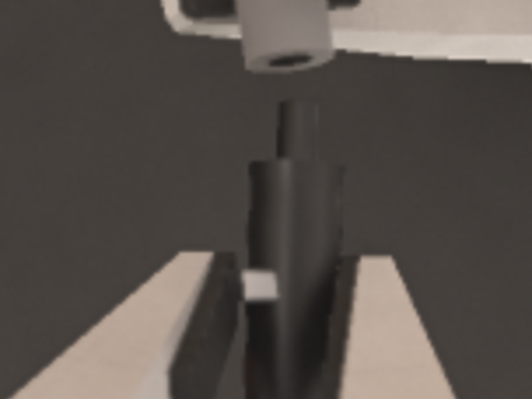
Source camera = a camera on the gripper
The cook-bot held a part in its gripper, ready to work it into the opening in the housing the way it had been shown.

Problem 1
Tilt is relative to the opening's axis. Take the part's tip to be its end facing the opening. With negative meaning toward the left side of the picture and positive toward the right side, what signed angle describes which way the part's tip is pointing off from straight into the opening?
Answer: +10.4°
